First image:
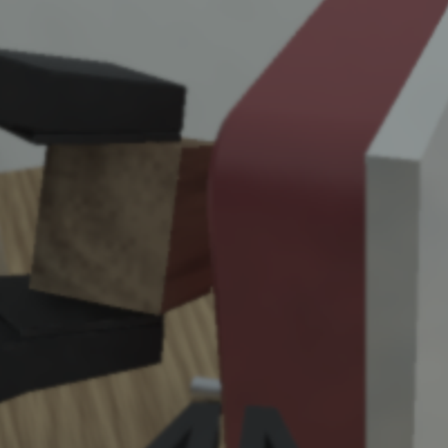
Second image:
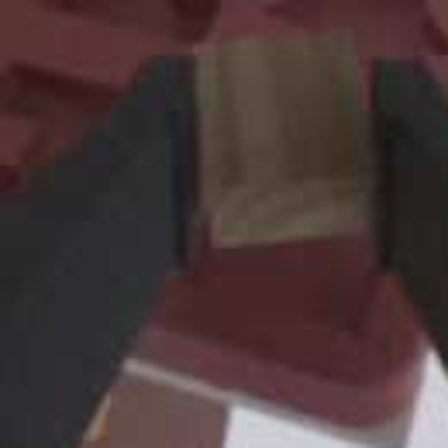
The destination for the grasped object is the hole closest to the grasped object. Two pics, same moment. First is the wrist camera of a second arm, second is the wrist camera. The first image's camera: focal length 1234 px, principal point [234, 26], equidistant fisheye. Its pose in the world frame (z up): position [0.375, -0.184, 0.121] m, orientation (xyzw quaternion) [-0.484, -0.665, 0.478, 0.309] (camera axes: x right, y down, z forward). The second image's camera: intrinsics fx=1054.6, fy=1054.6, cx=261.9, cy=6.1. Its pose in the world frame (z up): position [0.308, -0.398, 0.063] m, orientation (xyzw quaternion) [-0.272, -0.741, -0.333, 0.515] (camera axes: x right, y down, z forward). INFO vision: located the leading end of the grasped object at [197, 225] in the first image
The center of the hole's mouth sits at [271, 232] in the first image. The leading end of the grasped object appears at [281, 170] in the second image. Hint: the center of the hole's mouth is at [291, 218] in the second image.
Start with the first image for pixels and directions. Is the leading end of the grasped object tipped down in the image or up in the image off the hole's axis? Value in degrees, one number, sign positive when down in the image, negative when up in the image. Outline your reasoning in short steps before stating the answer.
Leading end at [197, 225]
20 mm back along its center line: [75, 204]
If it were straight, that would be at [78, 208]
The difference has a component of 3.5 px up in the image
At about 6.41 px/mm, that's 3.5 / 6.41 = 0.5 mm
Its back end leans asin(0.5 / 20) = 1° that way, so its leading end points down in the image
=> 1
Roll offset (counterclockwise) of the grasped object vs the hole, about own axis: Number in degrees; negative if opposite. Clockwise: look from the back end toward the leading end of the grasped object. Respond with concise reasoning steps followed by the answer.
Across its leading end, its midline runs from [187, 303] to [207, 145]
Matched to the hole, that would run from [198, 291] to [196, 154]
So it's rolled about 25° counterclockwise
=> 25
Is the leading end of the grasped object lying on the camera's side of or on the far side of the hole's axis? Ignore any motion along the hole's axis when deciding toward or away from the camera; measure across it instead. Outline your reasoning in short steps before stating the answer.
The first image: leading end at [197, 225], hole at [271, 232]
The second image: leading end at [281, 170], hole at [291, 218]
Let g be the gap along the axis, d the offset away from the first image's camera, and s the offset downward in the first image
s ≈ 0.5 mm
In the first image it looks 11.0 mm out along the axis: 0.96 g - 0.29 d = 11.0
In the second image it looks 7.8 mm out along the axis: 0.47 g + 0.87 d - 0.15 s = 7.8
Solving: g = 12.2 mm, d = 2.5 mm
=> Far side
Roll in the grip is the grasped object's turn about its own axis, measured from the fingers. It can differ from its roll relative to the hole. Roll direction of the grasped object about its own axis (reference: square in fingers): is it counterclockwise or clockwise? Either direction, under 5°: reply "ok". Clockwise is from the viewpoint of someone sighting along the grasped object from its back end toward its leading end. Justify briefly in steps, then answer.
Across its leading end, its midline runs from [187, 303] to [207, 145]
Square in the fingers, that would run from [190, 301] to [204, 146]
So it's rolled about 7° counterclockwise
=> Counterclockwise
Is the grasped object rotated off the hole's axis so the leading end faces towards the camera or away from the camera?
Away
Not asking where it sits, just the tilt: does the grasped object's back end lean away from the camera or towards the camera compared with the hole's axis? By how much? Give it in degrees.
Towards, 3°
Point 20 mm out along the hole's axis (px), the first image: [144, 214]
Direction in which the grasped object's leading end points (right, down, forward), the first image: [0.95, 0.11, -0.29]
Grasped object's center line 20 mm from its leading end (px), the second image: [281, 106]
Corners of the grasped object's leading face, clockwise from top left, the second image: [201, 114], [343, 99], [368, 230], [214, 248]
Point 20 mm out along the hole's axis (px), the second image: [286, 157]
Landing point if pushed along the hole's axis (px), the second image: [285, 206]
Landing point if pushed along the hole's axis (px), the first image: [275, 235]
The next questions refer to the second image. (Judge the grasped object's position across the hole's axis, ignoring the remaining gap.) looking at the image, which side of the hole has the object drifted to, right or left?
left
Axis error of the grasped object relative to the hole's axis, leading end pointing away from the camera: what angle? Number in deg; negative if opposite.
3
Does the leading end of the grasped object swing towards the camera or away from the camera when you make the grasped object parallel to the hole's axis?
Towards
